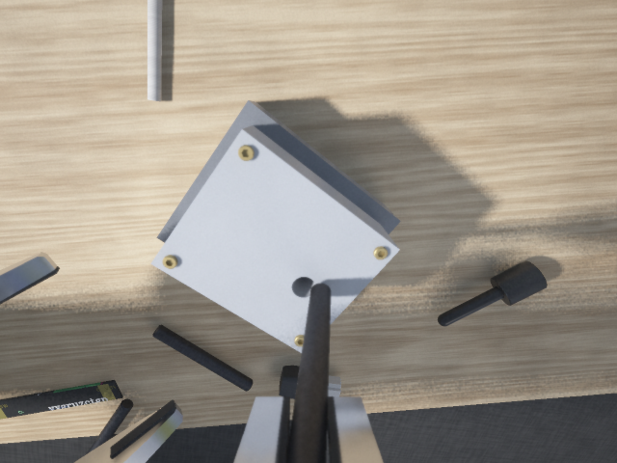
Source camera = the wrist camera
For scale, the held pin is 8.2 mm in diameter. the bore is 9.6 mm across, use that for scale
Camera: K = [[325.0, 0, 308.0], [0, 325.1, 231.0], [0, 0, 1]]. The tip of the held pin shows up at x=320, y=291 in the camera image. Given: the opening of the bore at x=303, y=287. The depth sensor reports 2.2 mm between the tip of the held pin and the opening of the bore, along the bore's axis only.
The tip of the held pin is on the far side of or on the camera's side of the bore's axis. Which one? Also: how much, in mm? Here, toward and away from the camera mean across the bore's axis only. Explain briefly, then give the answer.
Leading end at x=320, y=291, bore at x=303, y=287
Gap along the axis ≈ 2.2 mm
Pushed straight in, it lands at x=320, y=288
Its miss has a component of 2.8 px away from the camera
Scale that way ≈ 2.18 px/mm
Offset = 2.8 / 2.18 = 1.3 mm
=> 1.3 mm to the far side

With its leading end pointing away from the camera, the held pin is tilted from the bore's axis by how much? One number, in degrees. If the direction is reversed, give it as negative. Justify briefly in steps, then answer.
If it were straight, the held pin would be seen about 31° from end-on
It's seen about 31° from end-on
Its tail end leans 31 - 31 = 0°
=> 0

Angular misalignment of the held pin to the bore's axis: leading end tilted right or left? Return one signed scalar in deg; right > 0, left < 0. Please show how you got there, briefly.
Leading end at x=320, y=291
50 mm back along its center line: x=312, y=392
If it were straight, that would be at x=337, y=394
The difference has a component of 24.7 px left
At about 3.96 px/mm, that's 24.7 / 3.96 = 6.2 mm
Its tail end leans asin(6.2 / 50) = 7° that way, so its leading end points right
=> 7

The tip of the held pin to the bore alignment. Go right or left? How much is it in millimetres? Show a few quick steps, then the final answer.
Leading end at x=320, y=291, bore at x=303, y=287
Gap along the axis ≈ 2.2 mm
Pushed straight in, it lands at x=320, y=288
Its miss has a component of 16.7 px right
Scale that way ≈ 2.49 px/mm
Offset = 16.7 / 2.49 = 6.7 mm
=> 6.7 mm left
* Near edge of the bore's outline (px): x=302, y=276
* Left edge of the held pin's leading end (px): x=312, y=291
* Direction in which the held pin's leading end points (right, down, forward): [0.08, -0.34, 0.94]
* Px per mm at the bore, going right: 2.5
